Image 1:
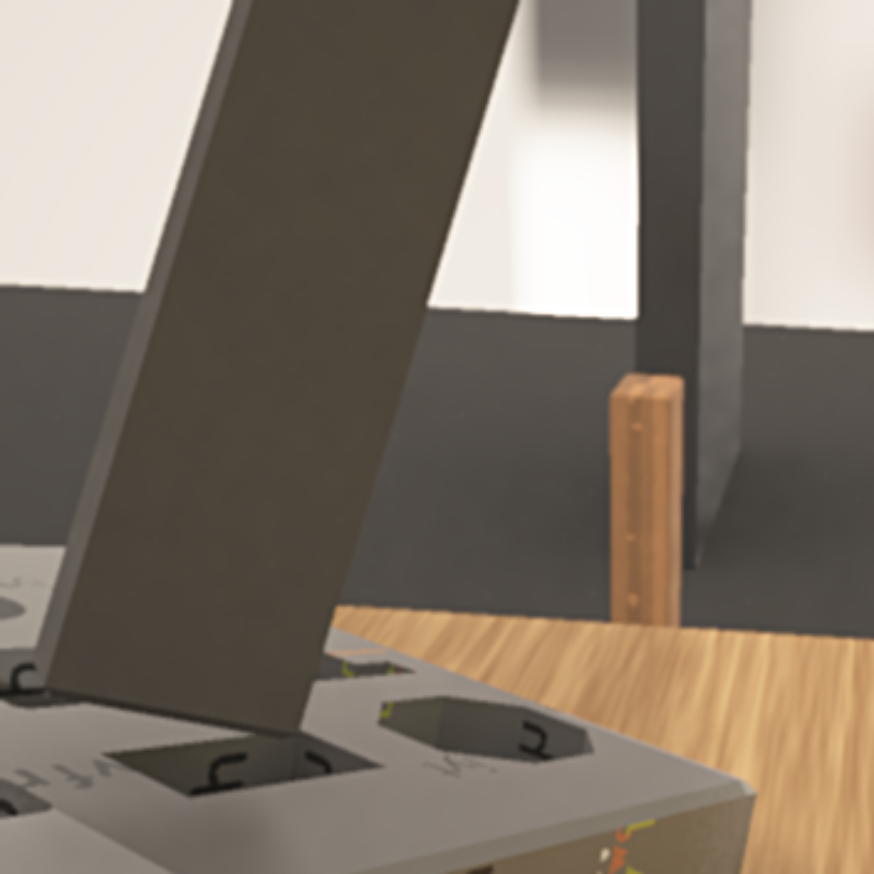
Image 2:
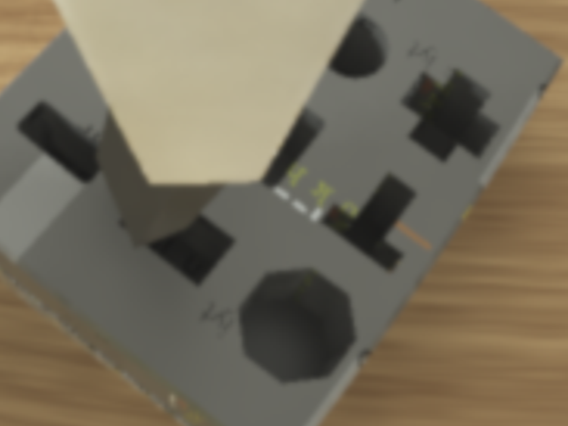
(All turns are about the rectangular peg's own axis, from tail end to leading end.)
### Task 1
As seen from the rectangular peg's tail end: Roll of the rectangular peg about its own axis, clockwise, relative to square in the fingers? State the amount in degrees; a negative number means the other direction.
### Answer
-24
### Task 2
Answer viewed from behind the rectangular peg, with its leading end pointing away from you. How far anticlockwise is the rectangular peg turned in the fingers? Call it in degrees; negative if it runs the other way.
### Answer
24
